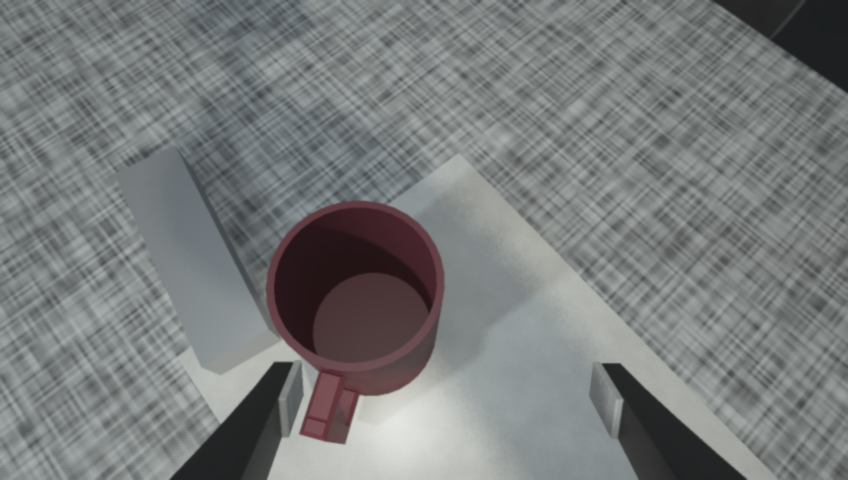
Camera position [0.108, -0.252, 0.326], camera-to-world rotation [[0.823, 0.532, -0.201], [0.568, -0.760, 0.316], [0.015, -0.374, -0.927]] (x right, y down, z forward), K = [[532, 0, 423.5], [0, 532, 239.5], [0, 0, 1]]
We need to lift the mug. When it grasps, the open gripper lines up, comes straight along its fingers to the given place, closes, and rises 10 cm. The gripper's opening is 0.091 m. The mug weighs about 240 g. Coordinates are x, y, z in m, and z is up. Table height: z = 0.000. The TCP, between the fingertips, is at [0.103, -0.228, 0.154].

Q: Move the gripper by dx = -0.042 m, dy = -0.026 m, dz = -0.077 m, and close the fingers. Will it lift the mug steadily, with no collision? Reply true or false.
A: true
